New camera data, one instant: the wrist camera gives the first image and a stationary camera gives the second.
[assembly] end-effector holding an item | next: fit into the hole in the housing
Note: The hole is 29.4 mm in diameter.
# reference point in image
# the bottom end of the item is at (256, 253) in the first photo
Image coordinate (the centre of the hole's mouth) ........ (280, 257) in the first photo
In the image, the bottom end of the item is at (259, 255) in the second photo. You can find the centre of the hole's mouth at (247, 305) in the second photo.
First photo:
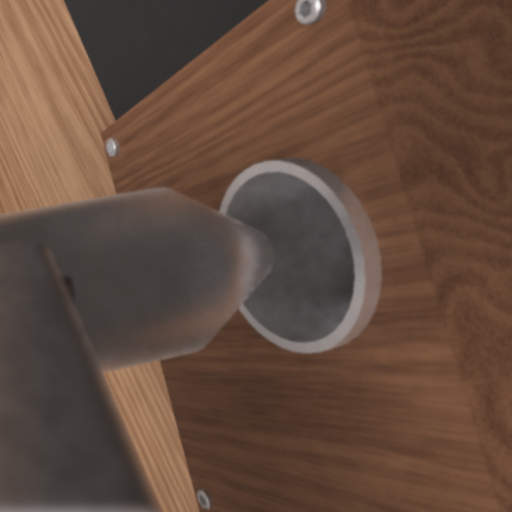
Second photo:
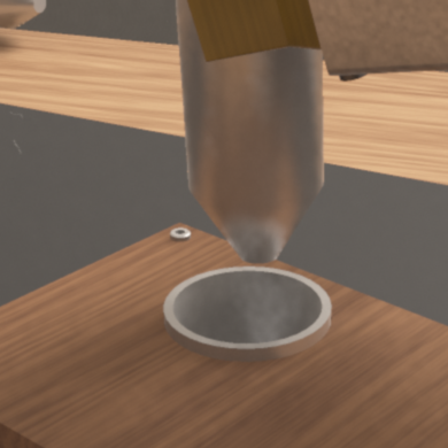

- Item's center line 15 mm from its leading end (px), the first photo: (171, 270)
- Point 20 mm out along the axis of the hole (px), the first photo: (175, 283)
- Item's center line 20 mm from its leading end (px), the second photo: (255, 159)
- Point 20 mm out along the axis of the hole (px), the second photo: (246, 212)
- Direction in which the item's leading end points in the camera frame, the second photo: [0.01, 0.86, 0.50]
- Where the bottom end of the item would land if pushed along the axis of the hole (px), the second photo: (259, 292)
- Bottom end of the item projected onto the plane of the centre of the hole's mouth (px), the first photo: (301, 242)
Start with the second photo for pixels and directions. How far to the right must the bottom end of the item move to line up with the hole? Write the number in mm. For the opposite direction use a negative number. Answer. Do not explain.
-2
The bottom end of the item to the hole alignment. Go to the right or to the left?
Left
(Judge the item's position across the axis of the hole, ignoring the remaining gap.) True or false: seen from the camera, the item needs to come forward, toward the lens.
True
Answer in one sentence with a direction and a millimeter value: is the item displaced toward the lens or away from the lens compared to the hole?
It is displaced 5 mm away from the lens.
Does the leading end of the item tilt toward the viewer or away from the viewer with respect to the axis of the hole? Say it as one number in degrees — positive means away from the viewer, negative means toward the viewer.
-1
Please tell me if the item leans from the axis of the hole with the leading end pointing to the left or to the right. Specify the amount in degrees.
2° right
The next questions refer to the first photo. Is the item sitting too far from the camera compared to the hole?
No
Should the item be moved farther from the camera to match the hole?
Yes
